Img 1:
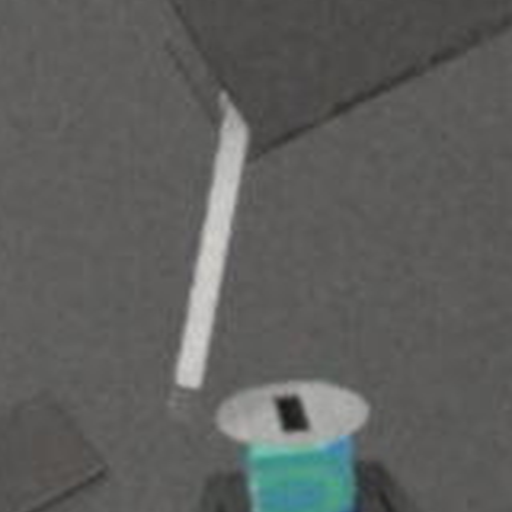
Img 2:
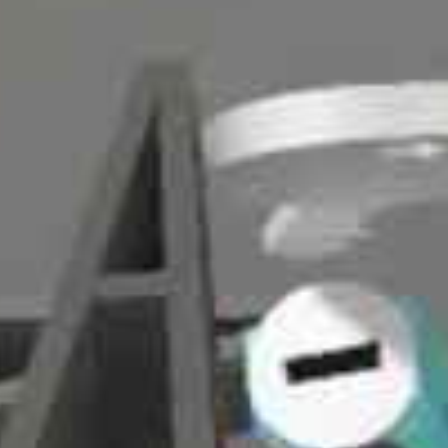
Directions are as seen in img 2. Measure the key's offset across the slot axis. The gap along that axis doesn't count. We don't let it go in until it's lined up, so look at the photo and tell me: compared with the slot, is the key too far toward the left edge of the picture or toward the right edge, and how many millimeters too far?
Toward the left edge, 0.8 mm

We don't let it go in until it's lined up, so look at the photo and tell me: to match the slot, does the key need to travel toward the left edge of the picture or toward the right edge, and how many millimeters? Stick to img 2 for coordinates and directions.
Toward the right edge, 0.8 mm

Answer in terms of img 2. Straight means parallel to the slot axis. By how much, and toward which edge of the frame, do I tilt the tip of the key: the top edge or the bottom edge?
16° toward the bottom edge

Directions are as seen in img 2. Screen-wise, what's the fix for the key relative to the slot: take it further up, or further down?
Take it further down on the screen.

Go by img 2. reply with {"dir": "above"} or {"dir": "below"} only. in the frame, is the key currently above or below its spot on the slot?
{"dir": "above"}

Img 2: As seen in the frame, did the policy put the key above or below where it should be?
Above

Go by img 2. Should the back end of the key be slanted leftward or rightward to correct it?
It should be slanted leftward.
